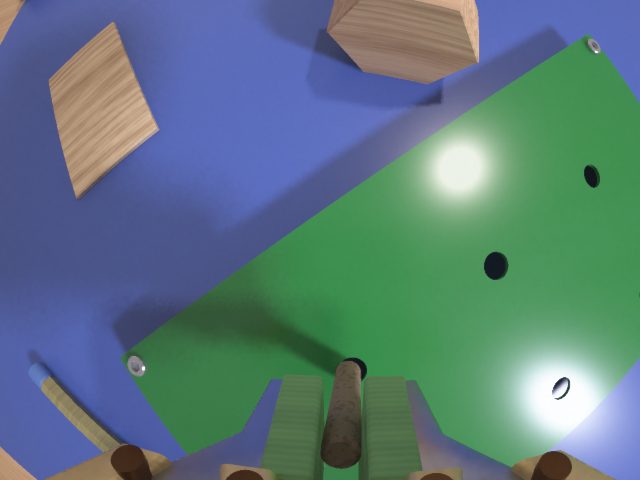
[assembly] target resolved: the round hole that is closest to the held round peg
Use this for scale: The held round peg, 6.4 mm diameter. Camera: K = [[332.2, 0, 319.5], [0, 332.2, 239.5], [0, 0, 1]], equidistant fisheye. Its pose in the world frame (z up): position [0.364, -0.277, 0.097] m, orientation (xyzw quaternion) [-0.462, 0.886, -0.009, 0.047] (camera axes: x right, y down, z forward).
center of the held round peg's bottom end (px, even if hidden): [348, 371]
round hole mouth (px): [352, 371]
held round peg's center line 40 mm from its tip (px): [340, 454]
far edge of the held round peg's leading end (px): [348, 380]
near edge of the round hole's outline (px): [351, 357]
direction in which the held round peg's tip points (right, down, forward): [0.11, 0.05, 0.99]
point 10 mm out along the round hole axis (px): [353, 384]
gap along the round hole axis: 0 mm
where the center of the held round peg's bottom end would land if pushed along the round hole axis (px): [348, 371]
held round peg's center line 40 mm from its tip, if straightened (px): [349, 453]
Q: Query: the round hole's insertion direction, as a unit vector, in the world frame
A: [0.00, 0.00, -1.00]
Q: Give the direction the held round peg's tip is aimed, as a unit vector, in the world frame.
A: [-0.02, -0.03, -1.00]
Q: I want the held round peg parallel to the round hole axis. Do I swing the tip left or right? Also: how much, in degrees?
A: left, 2°
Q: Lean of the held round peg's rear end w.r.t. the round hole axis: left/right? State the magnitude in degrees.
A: left, 2°
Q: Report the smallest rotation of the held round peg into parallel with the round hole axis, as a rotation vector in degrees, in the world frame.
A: [2, -1, 0]
